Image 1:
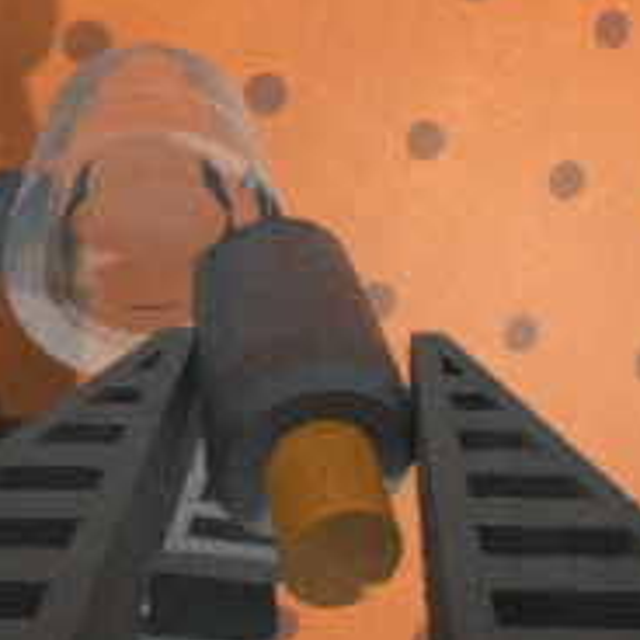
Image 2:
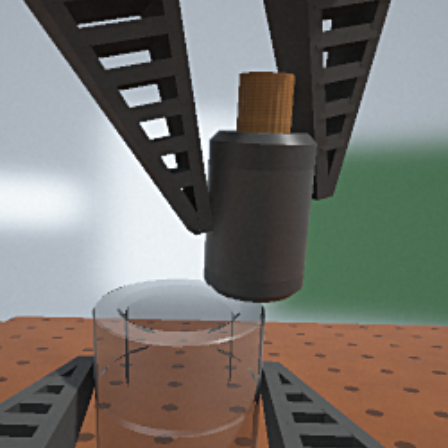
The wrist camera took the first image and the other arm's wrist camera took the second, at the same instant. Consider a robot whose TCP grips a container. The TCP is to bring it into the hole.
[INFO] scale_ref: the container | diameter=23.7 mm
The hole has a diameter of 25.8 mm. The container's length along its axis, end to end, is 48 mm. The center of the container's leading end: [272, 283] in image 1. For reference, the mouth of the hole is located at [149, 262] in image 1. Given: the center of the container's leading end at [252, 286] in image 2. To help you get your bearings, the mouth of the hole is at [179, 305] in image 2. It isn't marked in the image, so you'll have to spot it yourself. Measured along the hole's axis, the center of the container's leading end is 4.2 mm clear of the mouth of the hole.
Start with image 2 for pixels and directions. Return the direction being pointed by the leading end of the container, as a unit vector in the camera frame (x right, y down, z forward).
[-0.04, 0.97, 0.25]
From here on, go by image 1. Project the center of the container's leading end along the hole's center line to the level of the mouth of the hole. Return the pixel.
[268, 269]
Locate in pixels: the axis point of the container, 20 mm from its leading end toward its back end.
[294, 369]
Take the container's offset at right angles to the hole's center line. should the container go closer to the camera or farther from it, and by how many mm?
closer to the camera, 4.6 mm
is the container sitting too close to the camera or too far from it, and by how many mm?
too far from the camera, 4.6 mm
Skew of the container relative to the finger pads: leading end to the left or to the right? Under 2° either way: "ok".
Left
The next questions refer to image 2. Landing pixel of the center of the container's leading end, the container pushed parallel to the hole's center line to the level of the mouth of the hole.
[251, 302]
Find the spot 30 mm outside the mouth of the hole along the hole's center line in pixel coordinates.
[181, 178]
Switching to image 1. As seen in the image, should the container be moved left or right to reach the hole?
Left
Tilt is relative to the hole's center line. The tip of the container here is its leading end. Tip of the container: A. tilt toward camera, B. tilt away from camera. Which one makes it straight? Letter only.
B
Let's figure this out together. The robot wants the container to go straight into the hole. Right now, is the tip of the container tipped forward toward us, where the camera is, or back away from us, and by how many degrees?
Forward toward us, 2.1 degrees.
